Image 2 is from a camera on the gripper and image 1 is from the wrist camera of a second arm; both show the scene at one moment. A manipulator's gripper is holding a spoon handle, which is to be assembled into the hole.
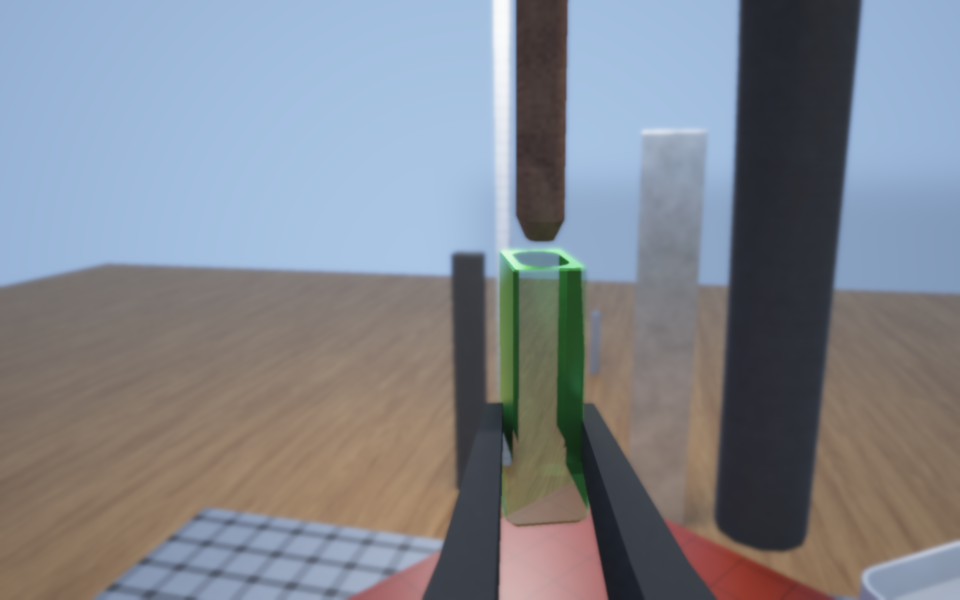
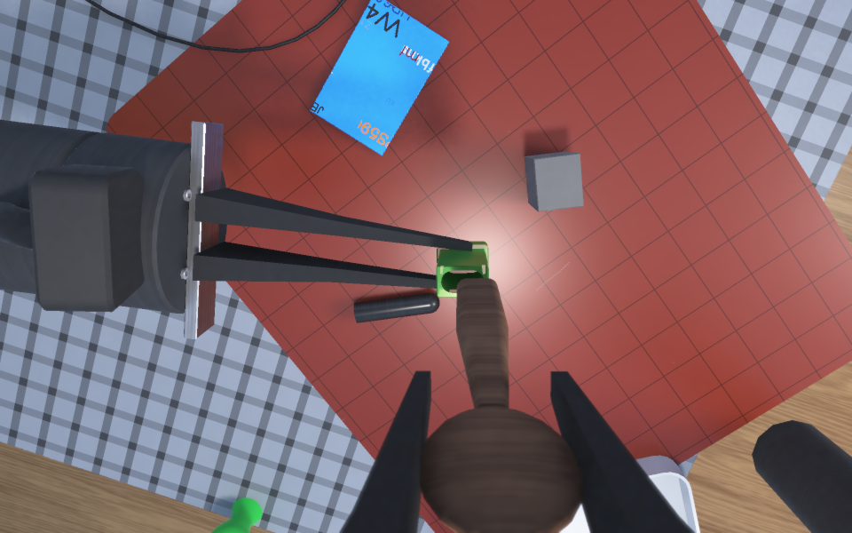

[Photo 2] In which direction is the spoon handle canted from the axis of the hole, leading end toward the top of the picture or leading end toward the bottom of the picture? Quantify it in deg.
0 deg

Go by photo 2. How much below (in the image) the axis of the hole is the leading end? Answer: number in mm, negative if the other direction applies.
0.8

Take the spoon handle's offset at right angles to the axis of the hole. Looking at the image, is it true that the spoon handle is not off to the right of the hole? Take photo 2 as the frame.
No

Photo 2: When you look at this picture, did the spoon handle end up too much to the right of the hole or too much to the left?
right
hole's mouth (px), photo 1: (539, 258)
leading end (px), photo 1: (539, 238)
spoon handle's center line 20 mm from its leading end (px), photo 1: (539, 130)
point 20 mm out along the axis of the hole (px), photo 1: (540, 146)
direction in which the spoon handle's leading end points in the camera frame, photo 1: [0.01, 0.97, 0.23]
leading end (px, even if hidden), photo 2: (476, 285)
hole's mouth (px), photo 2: (462, 281)
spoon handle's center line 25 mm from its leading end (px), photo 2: (479, 303)
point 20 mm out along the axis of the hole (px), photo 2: (462, 295)
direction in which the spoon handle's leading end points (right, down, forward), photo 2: [0.06, -0.21, 0.98]
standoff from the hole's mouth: 2.8 mm
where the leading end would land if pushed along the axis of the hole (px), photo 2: (476, 284)
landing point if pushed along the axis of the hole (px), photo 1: (539, 253)
